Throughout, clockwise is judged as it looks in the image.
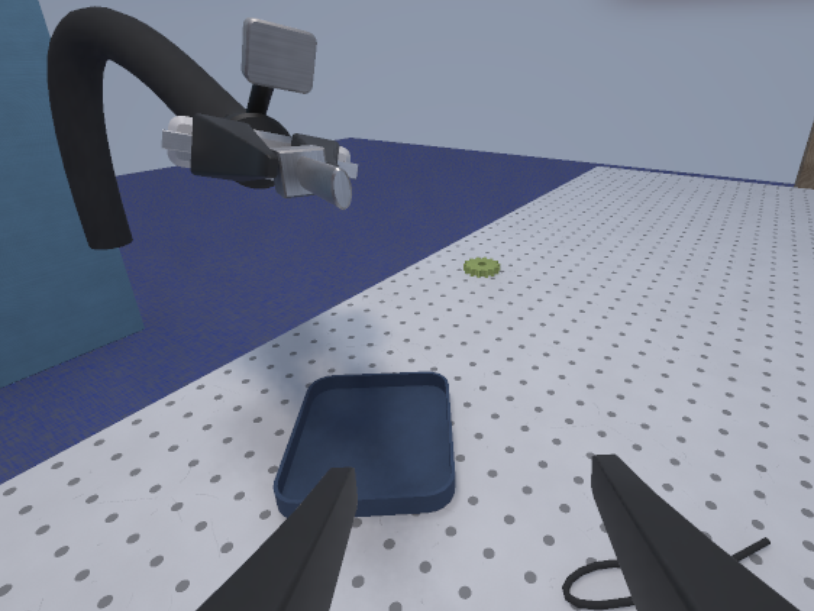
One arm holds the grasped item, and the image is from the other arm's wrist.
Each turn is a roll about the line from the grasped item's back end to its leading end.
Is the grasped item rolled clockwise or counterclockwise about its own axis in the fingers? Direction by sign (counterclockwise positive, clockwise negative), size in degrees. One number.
+15
